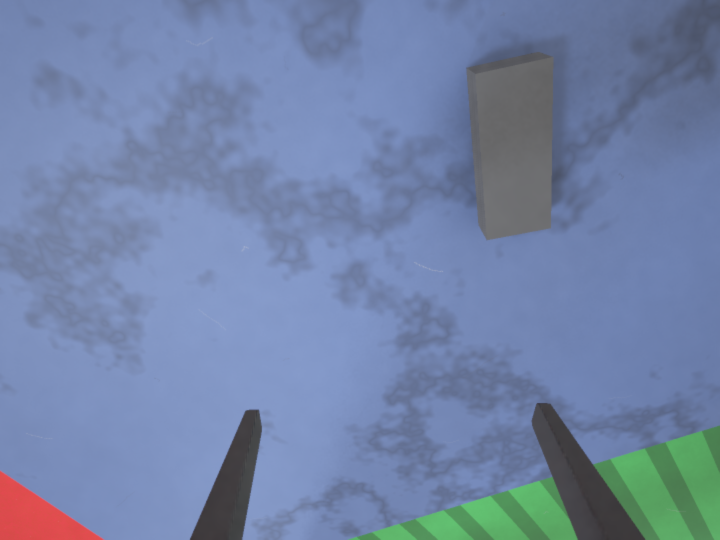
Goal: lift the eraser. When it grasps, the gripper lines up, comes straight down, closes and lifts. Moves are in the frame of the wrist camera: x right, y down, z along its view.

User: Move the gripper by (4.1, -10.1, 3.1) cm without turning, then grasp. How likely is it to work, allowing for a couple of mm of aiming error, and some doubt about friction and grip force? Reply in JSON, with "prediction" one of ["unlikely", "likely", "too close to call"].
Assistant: {"prediction": "unlikely"}
